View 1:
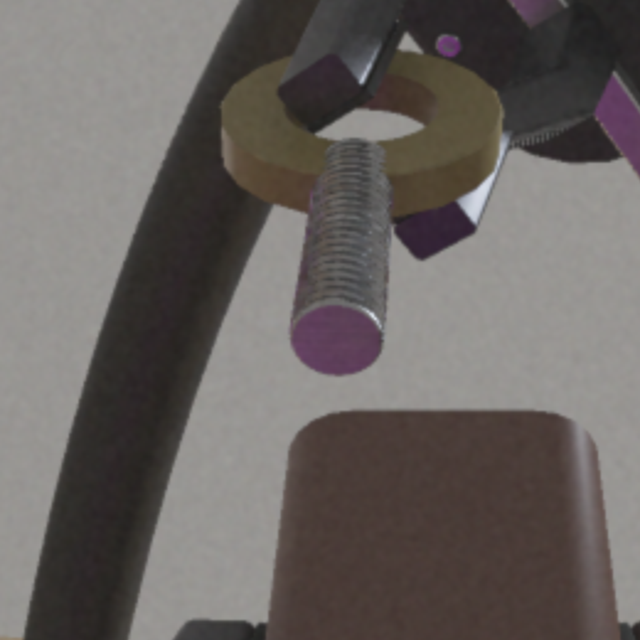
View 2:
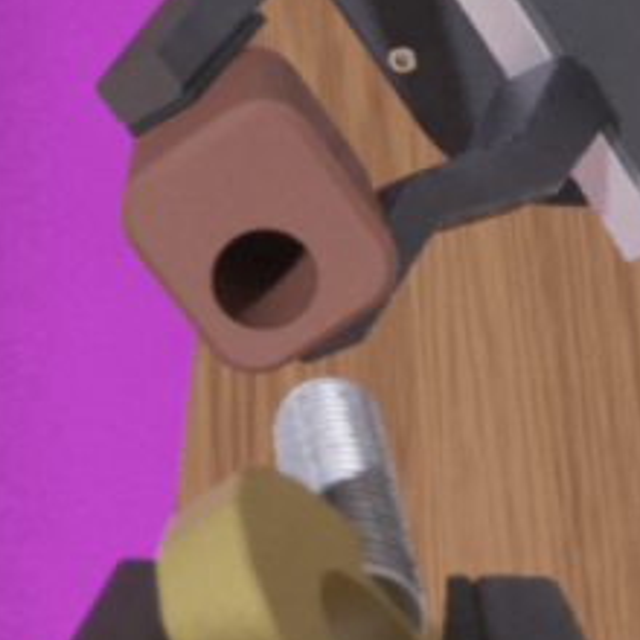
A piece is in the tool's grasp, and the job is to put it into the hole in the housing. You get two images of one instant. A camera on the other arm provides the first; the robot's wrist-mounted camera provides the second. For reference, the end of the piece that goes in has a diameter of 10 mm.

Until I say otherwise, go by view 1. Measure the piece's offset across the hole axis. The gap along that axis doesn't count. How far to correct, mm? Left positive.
-7.5 mm
